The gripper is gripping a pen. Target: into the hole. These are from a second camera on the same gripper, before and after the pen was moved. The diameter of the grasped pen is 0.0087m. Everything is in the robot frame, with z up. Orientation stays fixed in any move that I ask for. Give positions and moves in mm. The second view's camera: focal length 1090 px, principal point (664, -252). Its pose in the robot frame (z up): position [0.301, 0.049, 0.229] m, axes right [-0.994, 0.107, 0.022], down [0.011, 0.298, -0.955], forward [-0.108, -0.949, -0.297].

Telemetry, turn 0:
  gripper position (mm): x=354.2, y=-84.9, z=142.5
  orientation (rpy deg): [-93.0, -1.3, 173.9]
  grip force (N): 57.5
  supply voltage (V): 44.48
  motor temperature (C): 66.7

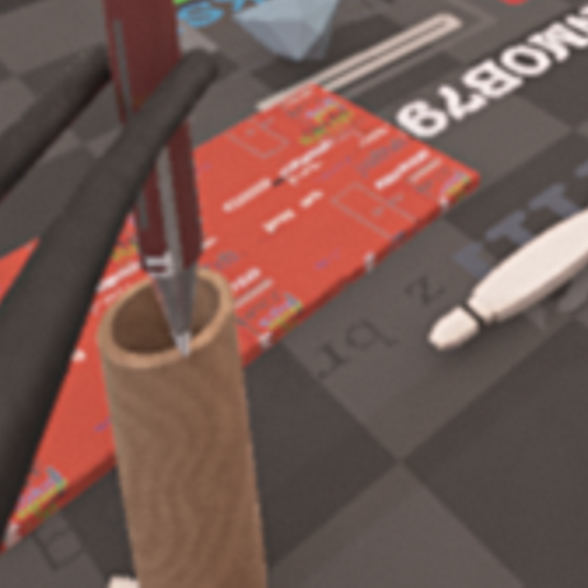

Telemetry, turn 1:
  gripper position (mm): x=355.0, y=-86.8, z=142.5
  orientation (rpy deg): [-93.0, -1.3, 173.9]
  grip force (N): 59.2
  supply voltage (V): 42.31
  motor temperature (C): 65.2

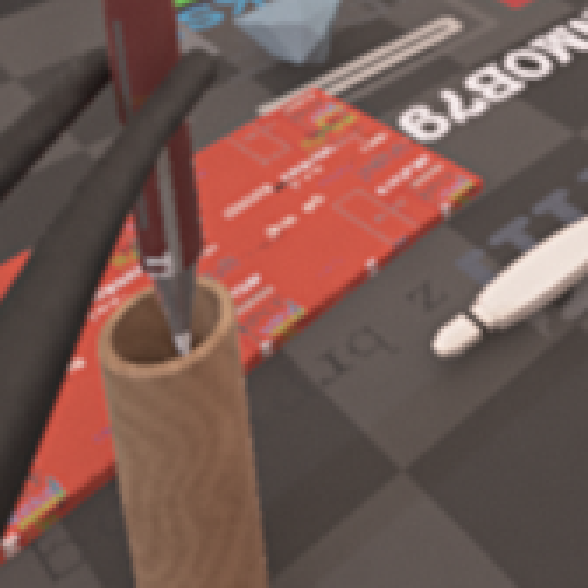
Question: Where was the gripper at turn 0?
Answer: x=354.2, y=-84.9, z=142.5

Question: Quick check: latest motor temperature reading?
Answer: 65.2 C

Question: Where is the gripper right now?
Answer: x=355.0, y=-86.8, z=142.5

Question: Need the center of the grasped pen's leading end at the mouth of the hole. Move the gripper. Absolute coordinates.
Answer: x=359.8, y=-93.9, z=141.3
